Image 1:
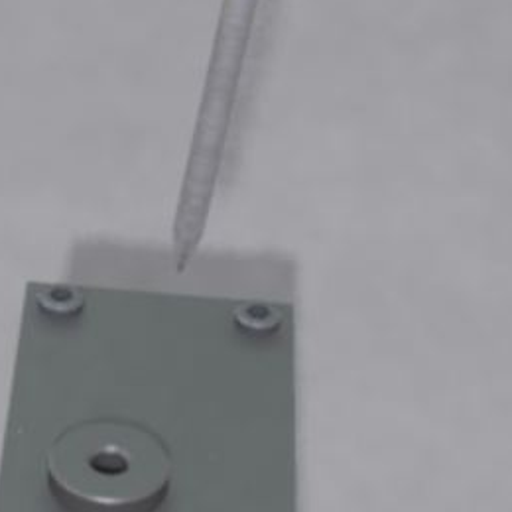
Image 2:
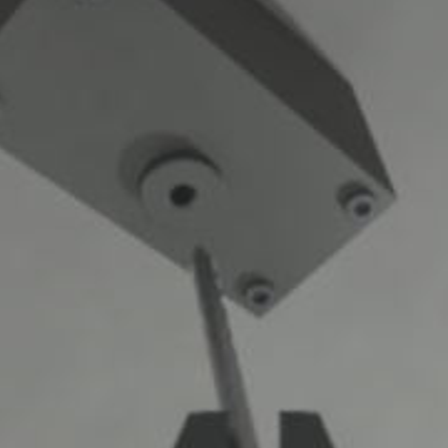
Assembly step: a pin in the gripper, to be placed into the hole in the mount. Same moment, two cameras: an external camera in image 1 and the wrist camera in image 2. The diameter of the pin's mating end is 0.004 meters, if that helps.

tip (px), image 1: x=178, y=271
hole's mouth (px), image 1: x=109, y=460
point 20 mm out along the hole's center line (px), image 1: x=120, y=341
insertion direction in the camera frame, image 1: [-0.06, 0.81, 0.58]
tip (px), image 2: x=198, y=246
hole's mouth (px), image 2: x=182, y=197
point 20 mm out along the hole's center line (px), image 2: x=193, y=262
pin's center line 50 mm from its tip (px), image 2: x=240, y=434
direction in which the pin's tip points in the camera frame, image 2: [-0.15, -0.61, 0.78]
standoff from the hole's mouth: 27.4 mm
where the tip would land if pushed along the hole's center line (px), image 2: x=182, y=155
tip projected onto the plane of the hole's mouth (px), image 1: x=161, y=435
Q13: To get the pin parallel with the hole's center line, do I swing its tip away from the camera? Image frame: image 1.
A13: yes
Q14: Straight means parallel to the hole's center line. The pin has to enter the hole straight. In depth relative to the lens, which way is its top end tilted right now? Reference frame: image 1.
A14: Away from the lens
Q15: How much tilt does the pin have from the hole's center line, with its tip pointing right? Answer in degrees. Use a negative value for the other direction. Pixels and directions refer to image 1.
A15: -6
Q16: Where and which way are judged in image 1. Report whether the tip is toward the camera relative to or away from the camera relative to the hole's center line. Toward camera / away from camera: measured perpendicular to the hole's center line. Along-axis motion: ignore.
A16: away
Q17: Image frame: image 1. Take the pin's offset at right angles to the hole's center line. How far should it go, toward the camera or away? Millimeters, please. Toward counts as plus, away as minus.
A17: +6.2 mm
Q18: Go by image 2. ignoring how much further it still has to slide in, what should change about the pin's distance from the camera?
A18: make it farther
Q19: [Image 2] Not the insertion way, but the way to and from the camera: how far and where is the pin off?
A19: 9.0 mm too close to the camera
